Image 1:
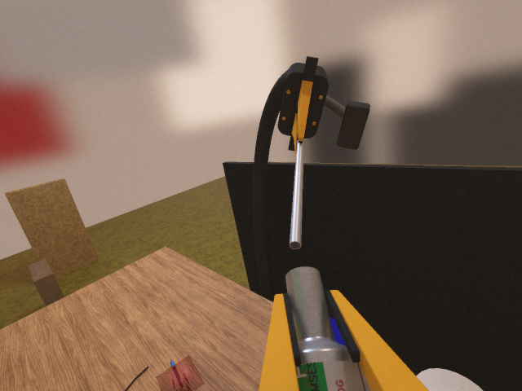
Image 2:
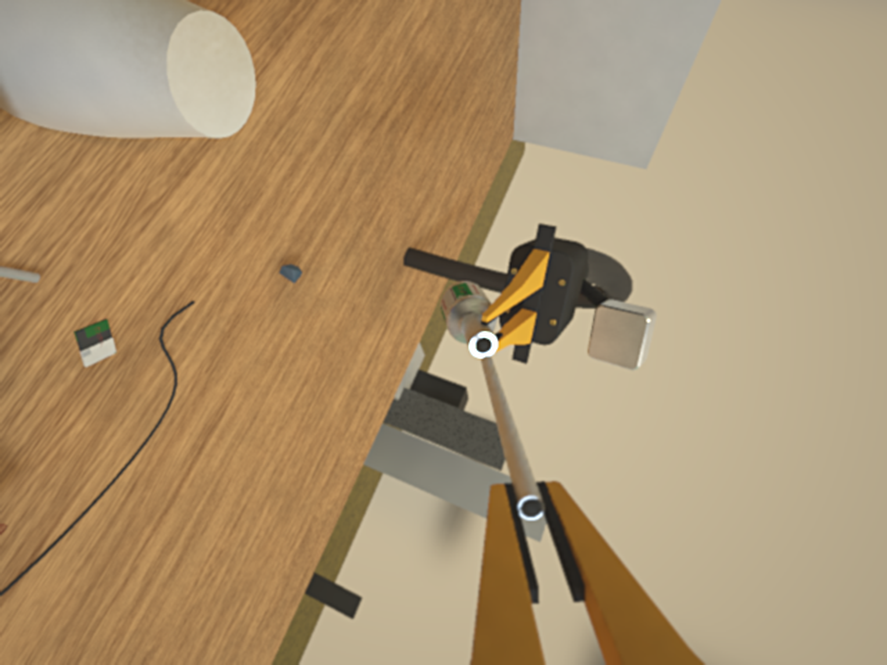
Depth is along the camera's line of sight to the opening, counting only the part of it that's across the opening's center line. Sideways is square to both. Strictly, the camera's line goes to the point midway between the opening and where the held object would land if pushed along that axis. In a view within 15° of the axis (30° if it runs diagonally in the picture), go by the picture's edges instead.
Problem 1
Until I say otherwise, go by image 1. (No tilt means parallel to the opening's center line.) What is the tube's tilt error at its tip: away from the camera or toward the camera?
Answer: The tip is off by 11° toward the camera.
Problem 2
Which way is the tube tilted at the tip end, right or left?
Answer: Left
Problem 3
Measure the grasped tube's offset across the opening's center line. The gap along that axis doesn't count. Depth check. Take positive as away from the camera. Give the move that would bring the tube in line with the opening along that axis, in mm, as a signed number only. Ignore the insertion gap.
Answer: -1.9
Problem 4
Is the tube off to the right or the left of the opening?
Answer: It's off to the left.
